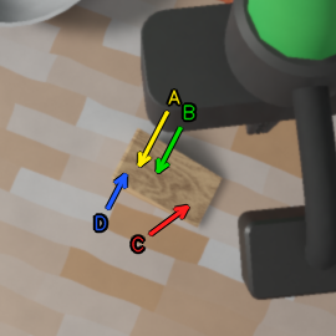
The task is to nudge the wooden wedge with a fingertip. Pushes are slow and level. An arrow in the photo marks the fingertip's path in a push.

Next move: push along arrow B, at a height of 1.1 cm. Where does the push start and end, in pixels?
From (180, 128) to (158, 171)

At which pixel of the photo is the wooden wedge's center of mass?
(156, 173)

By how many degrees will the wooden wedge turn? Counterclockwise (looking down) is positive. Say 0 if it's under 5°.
0
